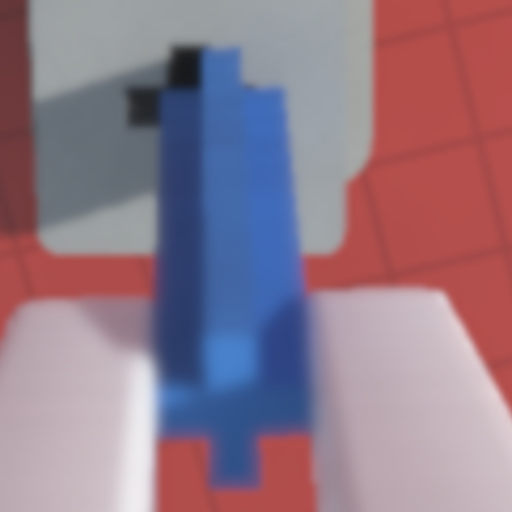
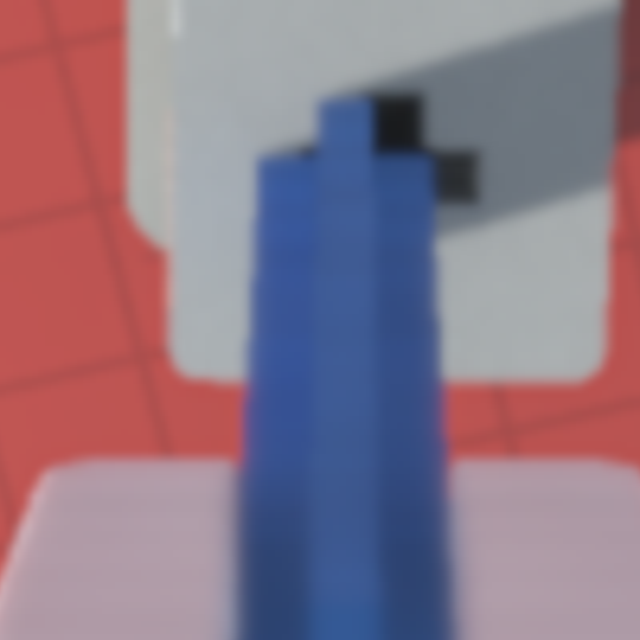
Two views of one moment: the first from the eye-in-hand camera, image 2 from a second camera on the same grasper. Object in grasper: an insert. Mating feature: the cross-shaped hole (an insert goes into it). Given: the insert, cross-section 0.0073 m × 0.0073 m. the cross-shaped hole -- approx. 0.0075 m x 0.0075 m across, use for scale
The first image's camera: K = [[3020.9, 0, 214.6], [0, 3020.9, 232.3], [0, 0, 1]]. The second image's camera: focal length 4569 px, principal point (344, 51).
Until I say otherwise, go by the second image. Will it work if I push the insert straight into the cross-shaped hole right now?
Not yet. Tilt the insert's tail end 2° right, pivoting on its tip. Shift the insert 2.0 mm right. Then slide it straight in.
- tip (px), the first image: (223, 107)
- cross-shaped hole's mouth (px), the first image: (189, 107)
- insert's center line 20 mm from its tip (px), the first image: (226, 214)
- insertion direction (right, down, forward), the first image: [0.03, -0.32, 0.95]
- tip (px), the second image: (344, 181)
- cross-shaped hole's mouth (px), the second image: (392, 177)
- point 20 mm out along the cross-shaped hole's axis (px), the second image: (417, 363)
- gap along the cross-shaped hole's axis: 0.3 mm
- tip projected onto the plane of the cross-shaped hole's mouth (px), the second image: (344, 179)
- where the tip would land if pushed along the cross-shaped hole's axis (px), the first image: (223, 105)
